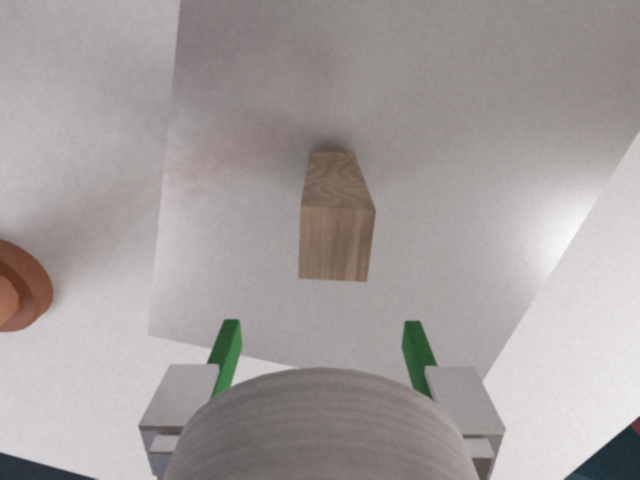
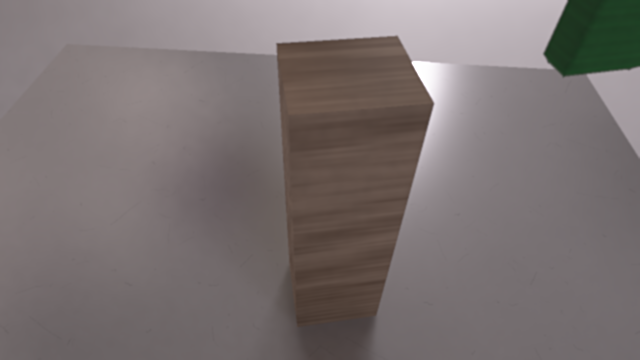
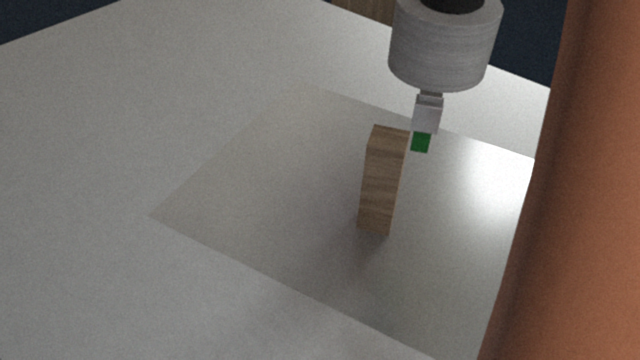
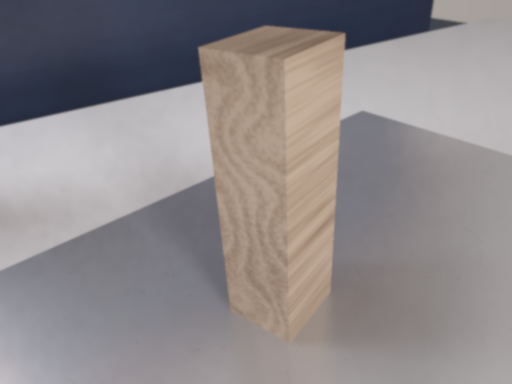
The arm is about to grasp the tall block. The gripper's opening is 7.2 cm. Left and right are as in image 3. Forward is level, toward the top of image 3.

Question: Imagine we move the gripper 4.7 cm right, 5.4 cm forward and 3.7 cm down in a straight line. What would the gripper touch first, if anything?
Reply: Nothing
